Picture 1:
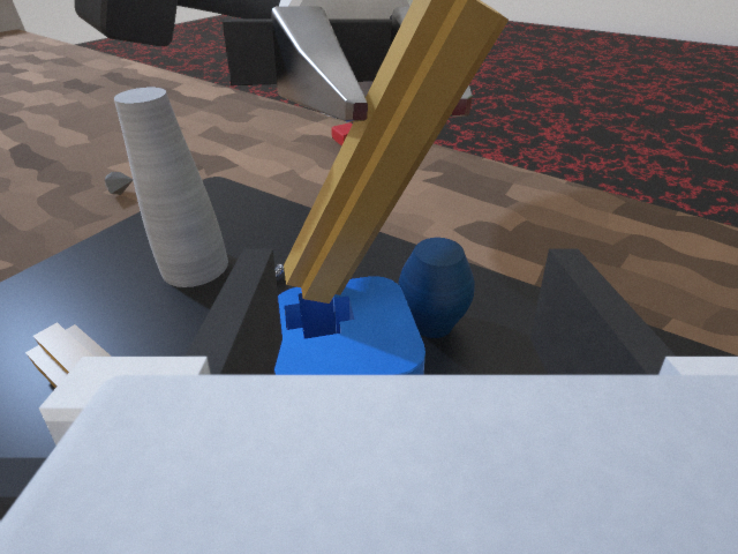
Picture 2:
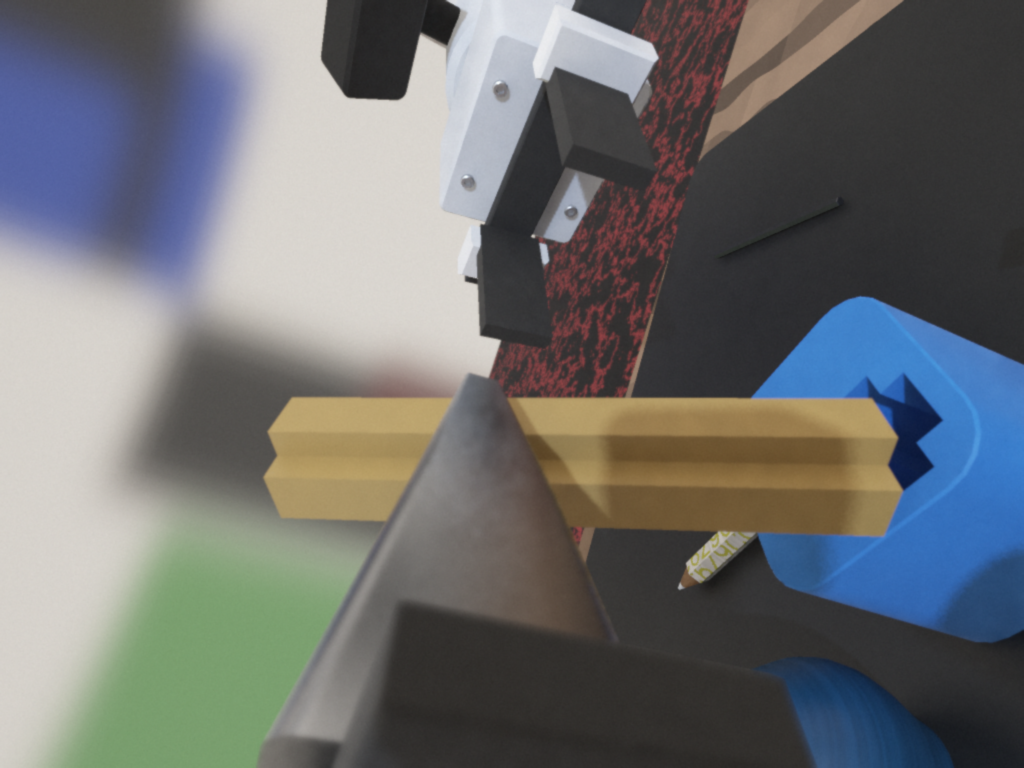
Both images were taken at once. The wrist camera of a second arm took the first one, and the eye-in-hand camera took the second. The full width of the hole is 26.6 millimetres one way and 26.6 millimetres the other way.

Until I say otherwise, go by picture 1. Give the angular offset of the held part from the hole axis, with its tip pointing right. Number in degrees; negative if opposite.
-28
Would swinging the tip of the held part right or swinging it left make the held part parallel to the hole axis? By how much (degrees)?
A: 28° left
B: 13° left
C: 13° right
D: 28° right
D
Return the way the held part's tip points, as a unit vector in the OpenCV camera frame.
[-0.45, 0.70, 0.55]
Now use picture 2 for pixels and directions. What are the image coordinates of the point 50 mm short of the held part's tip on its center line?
[593, 462]
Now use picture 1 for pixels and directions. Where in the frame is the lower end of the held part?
[312, 280]
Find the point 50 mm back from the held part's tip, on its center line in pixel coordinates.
[367, 179]
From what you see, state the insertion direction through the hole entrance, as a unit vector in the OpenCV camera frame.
[0.02, 0.78, 0.63]
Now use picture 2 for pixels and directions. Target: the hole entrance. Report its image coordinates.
[870, 441]
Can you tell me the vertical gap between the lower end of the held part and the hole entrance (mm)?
7.9 mm
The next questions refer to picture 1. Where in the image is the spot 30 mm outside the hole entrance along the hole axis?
[311, 251]
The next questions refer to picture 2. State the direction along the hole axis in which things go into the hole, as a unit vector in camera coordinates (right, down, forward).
[0.92, 0.31, 0.22]
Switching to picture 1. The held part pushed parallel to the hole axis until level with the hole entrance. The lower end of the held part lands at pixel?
[314, 295]
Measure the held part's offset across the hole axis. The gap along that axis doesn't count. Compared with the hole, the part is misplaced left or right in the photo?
Left
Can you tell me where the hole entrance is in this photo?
[318, 312]
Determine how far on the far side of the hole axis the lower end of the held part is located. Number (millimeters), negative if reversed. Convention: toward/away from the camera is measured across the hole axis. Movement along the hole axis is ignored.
10.8
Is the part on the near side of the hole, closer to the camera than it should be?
No
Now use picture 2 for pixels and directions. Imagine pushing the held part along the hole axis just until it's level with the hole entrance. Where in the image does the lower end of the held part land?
[899, 478]
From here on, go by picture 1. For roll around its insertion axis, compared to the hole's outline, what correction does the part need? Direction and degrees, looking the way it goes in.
Clockwise 3°
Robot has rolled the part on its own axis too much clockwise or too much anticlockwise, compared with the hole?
anticlockwise
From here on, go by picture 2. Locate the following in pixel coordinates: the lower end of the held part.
[866, 467]
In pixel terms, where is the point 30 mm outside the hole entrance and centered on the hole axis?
[747, 395]
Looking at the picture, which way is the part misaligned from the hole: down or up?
Down
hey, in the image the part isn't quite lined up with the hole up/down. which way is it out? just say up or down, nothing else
down
